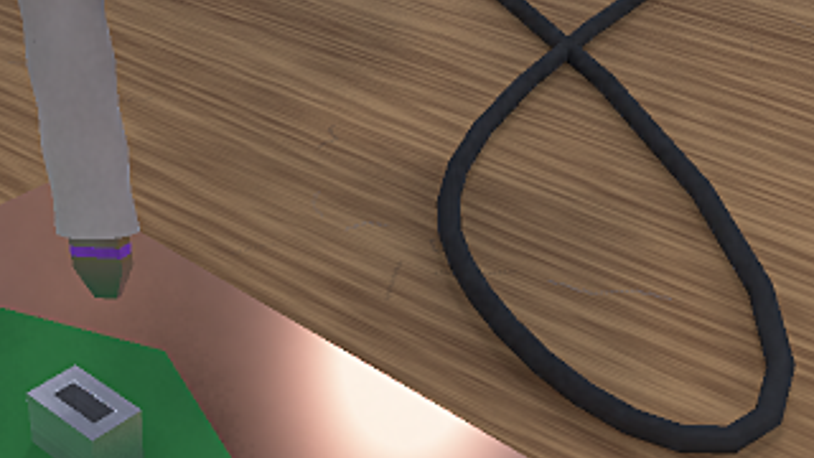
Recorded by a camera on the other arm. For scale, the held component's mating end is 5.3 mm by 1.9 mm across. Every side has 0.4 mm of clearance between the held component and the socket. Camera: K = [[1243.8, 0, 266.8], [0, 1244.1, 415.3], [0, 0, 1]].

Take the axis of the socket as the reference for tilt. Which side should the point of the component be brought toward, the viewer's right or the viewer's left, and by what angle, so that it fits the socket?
The viewer's left, 5°
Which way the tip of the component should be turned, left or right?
It should be turned to the left.
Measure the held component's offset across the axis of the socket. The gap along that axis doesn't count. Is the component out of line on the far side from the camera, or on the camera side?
On the far side from the camera, 1.6 mm.
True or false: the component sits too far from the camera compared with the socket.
True
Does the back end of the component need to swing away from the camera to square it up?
No
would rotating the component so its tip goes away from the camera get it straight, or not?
yes
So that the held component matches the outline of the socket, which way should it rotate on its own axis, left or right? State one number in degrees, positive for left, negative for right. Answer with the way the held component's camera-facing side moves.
18
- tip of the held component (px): (108, 296)
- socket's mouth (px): (83, 401)
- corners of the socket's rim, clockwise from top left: (52, 393), (73, 381), (114, 410), (94, 422)
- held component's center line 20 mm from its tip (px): (72, 74)
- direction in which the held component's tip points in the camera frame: [0.10, 0.90, 0.43]
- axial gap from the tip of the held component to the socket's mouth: 11.0 mm
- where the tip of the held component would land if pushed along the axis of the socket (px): (113, 388)
